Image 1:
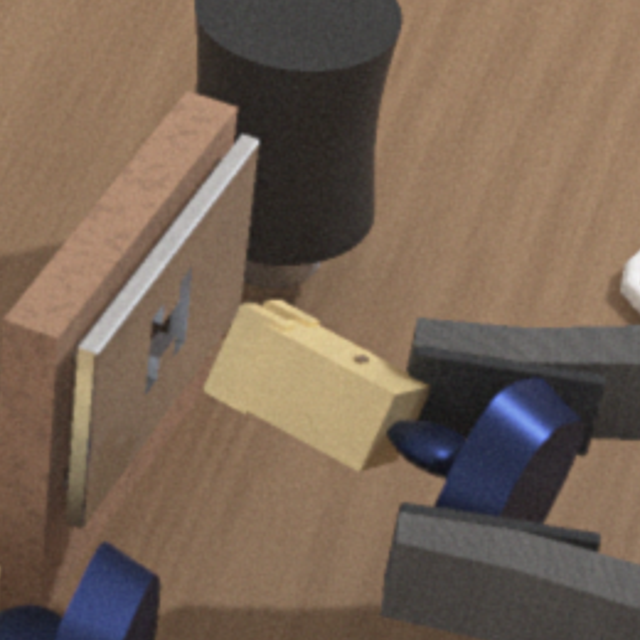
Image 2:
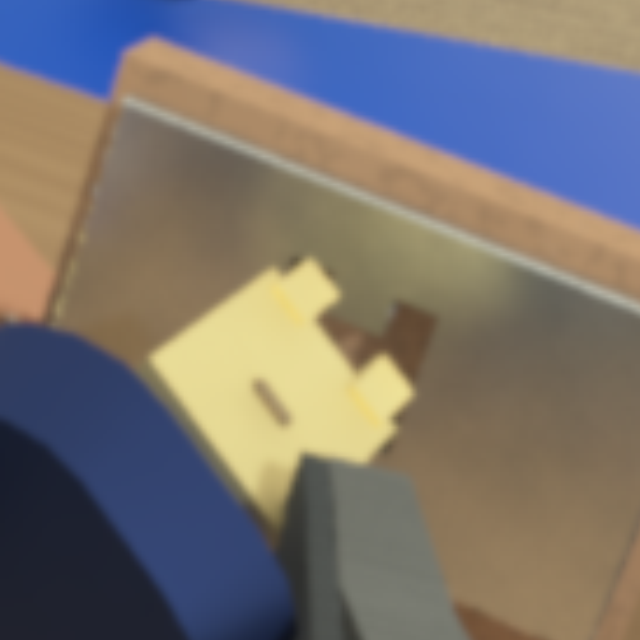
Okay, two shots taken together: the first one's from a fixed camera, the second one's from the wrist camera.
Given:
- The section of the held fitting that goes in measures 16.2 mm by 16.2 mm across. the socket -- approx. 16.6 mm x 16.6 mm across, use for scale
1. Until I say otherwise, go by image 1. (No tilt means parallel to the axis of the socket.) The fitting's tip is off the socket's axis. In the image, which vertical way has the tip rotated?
Up

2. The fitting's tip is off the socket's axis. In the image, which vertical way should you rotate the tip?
Down

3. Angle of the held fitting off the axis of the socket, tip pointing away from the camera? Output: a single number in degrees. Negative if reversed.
3

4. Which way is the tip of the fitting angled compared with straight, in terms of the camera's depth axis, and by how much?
Away from the camera, 3°

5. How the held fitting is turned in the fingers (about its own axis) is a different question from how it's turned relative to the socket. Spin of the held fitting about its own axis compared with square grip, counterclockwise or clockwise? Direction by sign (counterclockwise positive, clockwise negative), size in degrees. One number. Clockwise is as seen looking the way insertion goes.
-29

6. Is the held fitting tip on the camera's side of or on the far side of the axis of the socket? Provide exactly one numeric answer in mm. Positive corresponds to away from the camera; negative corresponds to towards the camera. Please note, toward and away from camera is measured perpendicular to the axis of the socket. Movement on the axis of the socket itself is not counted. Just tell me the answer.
-3.0

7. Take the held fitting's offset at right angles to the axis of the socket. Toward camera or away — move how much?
3.0 mm away from the camera.

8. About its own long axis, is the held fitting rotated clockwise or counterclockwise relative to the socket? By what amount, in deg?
clockwise, 30 degrees

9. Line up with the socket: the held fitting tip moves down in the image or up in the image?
down

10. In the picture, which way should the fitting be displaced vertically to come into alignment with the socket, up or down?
Down
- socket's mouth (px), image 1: (168, 330)
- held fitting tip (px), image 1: (239, 343)
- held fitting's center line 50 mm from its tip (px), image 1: (496, 482)
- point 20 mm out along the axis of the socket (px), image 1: (277, 368)
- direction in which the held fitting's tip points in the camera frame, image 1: [-0.83, -0.47, 0.29]
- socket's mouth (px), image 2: (340, 355)
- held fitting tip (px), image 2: (307, 365)
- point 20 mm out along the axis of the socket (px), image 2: (289, 423)
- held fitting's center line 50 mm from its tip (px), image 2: (45, 590)
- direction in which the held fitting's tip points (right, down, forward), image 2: [0.43, -0.19, 0.88]
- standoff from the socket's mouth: 13.1 mm
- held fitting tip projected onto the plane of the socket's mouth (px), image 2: (339, 324)
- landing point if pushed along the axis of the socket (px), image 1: (167, 319)
